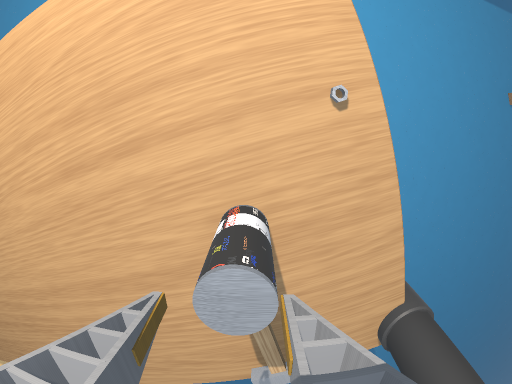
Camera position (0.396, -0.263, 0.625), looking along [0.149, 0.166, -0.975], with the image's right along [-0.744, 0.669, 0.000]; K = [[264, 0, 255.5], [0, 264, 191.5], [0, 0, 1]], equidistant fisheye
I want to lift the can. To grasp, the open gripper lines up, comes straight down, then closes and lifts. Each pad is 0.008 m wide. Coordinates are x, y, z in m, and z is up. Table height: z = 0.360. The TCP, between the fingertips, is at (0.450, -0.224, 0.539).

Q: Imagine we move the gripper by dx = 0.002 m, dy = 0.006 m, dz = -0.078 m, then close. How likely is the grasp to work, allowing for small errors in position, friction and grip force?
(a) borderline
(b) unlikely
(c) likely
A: b

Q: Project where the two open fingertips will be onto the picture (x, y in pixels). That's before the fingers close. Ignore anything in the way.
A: (204, 240) and (273, 239)
